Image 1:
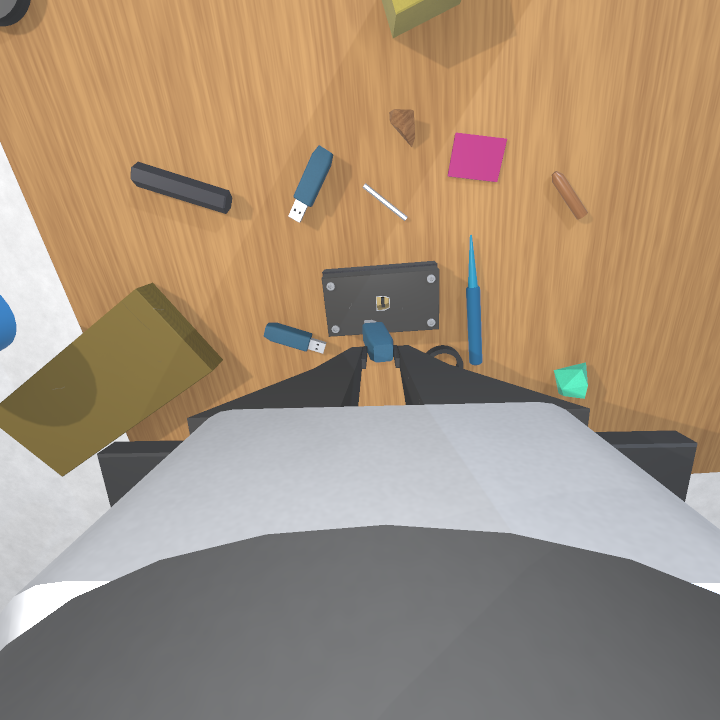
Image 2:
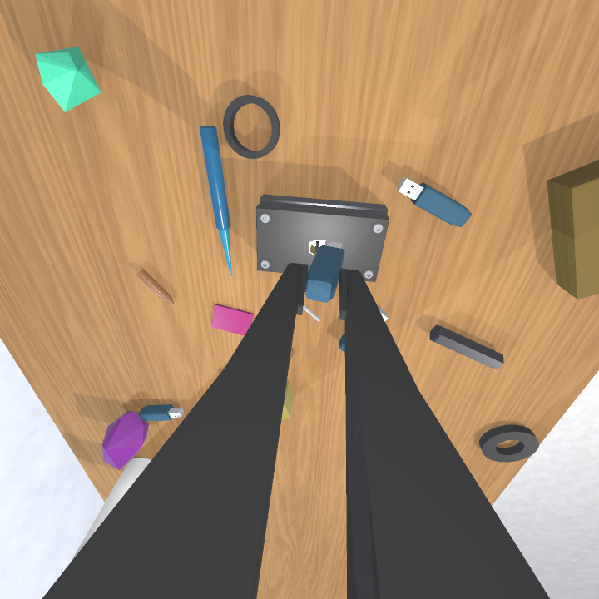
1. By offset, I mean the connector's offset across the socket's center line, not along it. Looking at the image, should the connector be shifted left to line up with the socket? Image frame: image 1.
No
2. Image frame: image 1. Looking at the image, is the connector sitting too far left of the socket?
Yes
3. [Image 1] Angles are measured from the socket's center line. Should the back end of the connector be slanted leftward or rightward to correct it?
It should be slanted leftward.
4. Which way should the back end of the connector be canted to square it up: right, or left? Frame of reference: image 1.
It should be canted left.
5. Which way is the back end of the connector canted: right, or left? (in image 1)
It's canted right.
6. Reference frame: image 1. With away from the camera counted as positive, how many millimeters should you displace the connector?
-8 mm
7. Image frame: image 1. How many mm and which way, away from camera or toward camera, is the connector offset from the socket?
8 mm away from the camera.
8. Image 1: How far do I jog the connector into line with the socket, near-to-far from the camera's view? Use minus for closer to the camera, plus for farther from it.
-8 mm
